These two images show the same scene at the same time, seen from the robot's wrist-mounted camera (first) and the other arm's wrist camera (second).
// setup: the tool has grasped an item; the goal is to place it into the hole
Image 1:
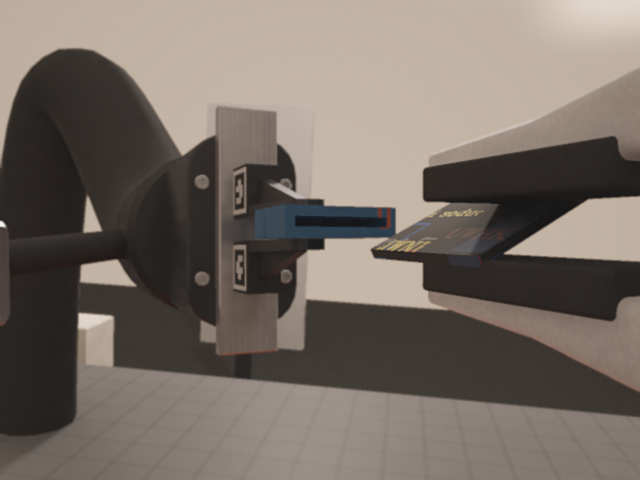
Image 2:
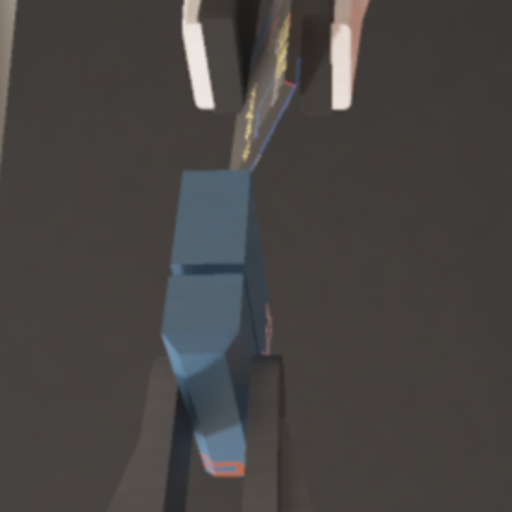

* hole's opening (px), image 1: (342, 221)
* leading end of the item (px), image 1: (418, 226)
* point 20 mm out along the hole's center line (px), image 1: (384, 217)
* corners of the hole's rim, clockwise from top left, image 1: (295, 215), (387, 217), (387, 227), (295, 226)
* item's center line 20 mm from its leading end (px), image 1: (484, 226)
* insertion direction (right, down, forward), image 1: [-0.40, 0.01, 0.92]
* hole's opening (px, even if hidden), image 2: (232, 257)
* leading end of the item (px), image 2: (260, 142)
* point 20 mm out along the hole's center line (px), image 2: (241, 149)
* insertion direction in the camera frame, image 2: [0.02, 0.82, -0.58]
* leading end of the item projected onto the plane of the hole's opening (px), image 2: (251, 278)
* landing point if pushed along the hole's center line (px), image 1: (358, 230)
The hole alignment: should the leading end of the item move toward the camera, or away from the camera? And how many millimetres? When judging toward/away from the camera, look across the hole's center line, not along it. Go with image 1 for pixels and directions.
4.0 mm toward
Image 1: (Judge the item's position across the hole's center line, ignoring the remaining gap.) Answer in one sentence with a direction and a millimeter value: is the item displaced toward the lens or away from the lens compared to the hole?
It is displaced 4.0 mm away from the lens.
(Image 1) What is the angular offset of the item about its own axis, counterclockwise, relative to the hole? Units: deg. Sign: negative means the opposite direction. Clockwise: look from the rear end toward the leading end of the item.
27
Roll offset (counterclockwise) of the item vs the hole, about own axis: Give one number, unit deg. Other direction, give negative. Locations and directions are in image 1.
27
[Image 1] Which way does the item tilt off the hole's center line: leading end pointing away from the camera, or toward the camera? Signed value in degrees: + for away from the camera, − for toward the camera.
0
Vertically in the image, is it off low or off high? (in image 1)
Low
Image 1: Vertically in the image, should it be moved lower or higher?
Higher
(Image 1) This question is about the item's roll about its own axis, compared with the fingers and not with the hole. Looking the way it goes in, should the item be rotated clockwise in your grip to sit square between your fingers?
Yes
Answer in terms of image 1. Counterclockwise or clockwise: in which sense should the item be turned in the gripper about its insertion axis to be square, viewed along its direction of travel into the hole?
Clockwise
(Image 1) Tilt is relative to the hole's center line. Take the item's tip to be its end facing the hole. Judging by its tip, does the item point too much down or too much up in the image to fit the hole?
up
